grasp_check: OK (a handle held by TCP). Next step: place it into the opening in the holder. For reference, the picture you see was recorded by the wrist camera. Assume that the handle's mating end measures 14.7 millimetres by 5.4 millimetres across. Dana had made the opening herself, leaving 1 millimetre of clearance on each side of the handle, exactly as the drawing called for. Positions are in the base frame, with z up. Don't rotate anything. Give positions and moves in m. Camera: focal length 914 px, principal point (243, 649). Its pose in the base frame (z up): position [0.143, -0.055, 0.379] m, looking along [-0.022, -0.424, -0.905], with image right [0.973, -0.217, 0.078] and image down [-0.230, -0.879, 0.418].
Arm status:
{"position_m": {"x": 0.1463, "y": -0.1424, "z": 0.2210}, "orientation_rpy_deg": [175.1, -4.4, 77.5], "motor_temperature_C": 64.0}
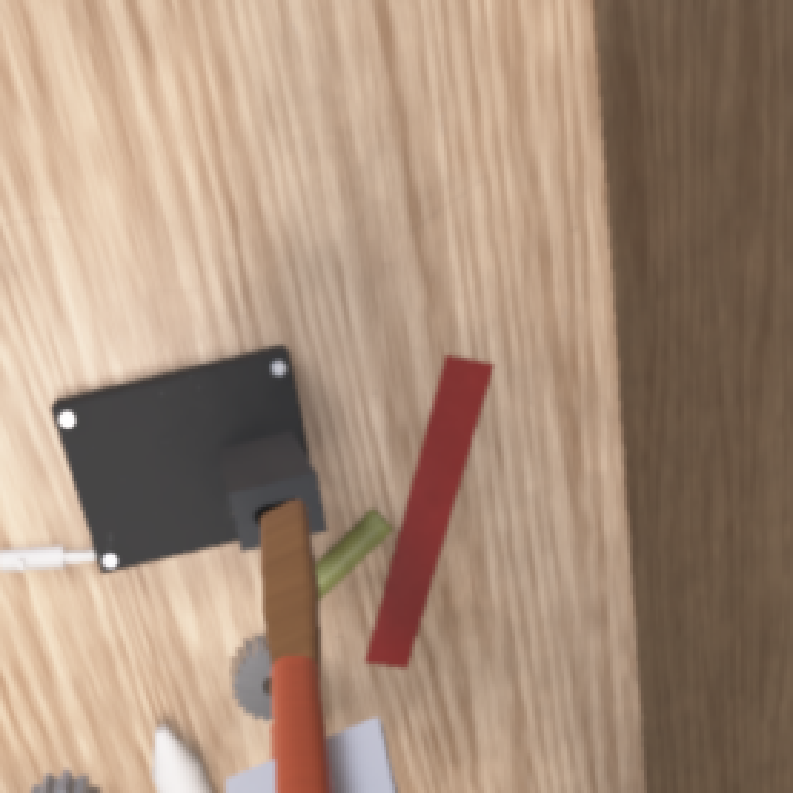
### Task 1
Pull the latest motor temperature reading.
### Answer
64.0 C

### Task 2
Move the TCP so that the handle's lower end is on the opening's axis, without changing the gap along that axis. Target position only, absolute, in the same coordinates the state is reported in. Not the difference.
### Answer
{"x": 0.1464, "y": -0.1520, "z": 0.2210}

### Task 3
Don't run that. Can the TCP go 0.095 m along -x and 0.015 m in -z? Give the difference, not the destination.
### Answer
{"x": -0.0950, "y": 0.0000, "z": -0.0150}
